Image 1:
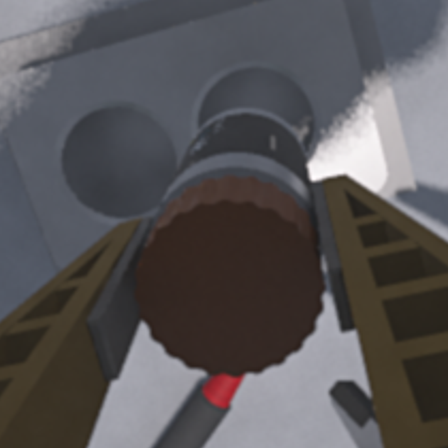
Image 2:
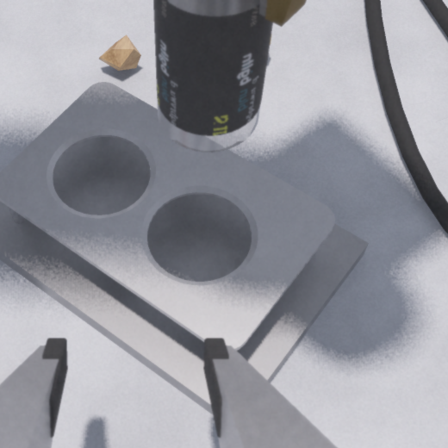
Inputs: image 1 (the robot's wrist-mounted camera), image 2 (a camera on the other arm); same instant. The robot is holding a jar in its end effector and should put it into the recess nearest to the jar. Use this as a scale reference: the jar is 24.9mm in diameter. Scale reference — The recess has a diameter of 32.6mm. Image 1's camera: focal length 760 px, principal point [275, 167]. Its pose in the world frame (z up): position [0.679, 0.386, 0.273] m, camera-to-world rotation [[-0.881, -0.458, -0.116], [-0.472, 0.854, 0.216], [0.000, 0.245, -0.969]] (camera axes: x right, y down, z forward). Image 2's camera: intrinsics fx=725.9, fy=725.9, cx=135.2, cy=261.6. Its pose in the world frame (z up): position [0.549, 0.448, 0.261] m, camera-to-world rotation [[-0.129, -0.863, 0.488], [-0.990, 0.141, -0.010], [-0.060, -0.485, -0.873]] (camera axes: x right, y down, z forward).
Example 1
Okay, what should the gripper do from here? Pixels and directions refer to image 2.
It's lined up and straight, so slide it straight in.
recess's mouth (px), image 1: [256, 126]
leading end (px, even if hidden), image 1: [247, 165]
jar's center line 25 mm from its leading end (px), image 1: [242, 198]
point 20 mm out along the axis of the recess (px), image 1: [254, 141]
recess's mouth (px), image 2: [199, 233]
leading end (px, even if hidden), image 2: [207, 117]
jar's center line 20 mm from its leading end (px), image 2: [211, 58]
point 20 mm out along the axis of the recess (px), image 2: [200, 197]
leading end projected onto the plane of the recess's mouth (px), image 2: [203, 228]
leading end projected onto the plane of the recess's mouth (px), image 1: [253, 119]
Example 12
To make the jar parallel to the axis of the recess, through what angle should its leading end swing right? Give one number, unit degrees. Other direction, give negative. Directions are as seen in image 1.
0.3
